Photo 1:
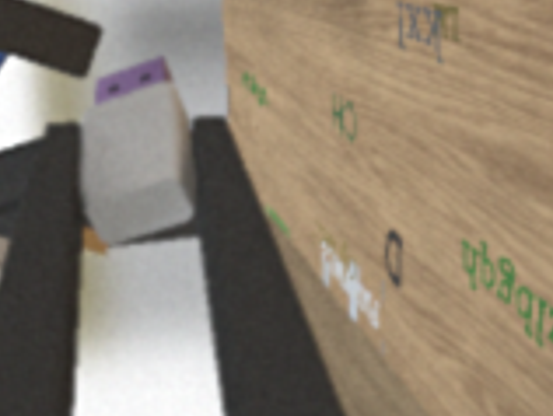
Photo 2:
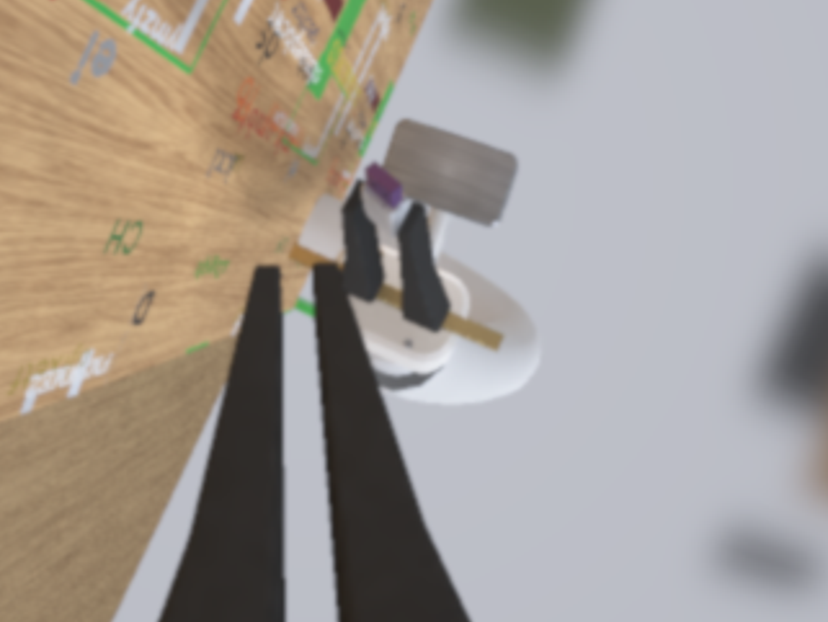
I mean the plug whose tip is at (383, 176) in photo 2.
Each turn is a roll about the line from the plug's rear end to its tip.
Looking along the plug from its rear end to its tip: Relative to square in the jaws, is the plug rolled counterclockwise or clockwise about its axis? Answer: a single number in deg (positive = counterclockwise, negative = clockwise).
19.5
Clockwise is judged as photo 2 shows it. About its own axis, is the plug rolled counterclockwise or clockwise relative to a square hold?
clockwise
